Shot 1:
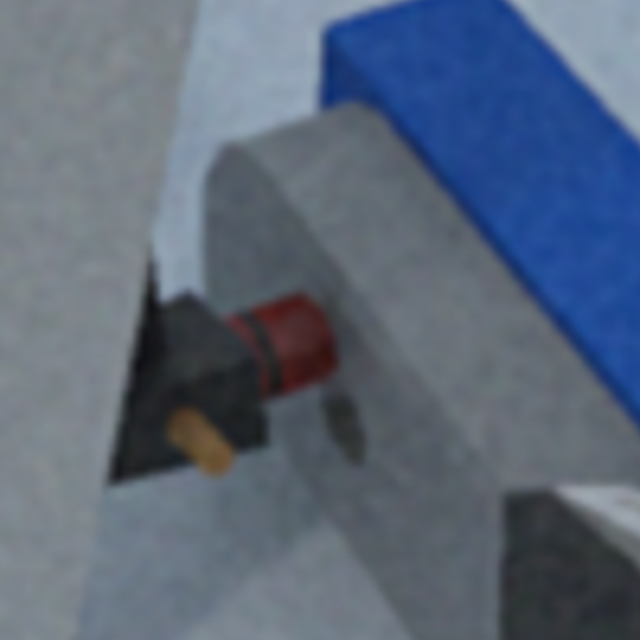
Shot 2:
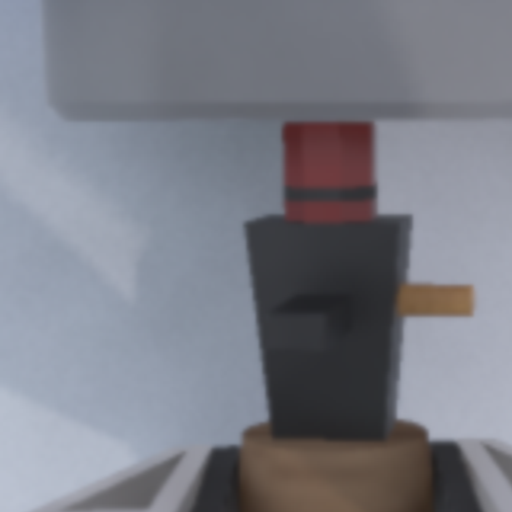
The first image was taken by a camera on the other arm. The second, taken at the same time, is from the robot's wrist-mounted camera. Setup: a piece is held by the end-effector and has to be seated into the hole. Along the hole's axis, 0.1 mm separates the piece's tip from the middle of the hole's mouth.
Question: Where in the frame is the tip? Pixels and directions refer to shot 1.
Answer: [317, 335]
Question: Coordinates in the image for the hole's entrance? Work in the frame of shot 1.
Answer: [343, 421]
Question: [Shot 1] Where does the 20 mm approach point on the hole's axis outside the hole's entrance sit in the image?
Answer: [112, 506]
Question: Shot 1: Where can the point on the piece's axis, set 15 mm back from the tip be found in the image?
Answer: [143, 396]
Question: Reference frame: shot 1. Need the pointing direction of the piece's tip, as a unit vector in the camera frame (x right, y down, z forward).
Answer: [0.91, -0.31, 0.27]
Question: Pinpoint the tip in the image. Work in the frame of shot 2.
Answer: [329, 122]
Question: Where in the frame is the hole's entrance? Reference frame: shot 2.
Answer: [376, 120]
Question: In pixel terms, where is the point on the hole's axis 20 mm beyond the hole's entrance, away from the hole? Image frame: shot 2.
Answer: [379, 355]
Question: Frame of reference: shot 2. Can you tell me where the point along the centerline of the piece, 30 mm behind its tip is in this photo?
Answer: [336, 490]
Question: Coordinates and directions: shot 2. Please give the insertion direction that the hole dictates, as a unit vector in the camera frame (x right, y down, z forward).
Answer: [-0.01, -0.99, -0.15]
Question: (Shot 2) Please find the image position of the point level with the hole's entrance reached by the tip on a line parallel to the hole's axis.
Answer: [329, 120]
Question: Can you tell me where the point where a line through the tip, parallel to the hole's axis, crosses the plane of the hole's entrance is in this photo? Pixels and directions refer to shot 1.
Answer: [318, 334]
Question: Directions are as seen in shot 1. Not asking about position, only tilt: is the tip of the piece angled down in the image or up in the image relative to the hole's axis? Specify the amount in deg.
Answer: 0°
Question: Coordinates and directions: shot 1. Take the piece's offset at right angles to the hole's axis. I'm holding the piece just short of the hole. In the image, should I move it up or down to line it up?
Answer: down
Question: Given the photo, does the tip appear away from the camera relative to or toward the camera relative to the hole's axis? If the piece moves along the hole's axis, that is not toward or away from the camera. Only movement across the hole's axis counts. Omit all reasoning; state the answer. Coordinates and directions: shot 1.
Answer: Toward
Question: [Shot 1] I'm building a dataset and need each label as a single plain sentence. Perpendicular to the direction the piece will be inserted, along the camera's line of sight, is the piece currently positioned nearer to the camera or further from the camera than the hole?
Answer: It is positioned nearer to the camera.
